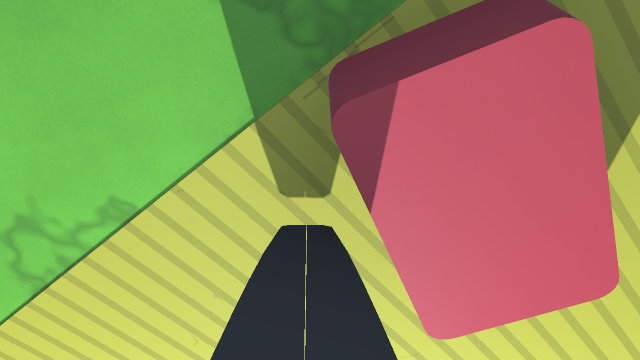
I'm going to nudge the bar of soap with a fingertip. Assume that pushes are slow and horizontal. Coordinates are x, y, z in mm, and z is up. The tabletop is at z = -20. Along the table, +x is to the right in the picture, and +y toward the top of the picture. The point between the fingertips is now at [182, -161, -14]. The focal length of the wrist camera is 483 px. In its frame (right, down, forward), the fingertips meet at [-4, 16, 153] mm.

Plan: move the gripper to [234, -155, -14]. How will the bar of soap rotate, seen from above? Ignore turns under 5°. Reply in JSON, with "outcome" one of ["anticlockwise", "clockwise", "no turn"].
{"outcome": "anticlockwise"}
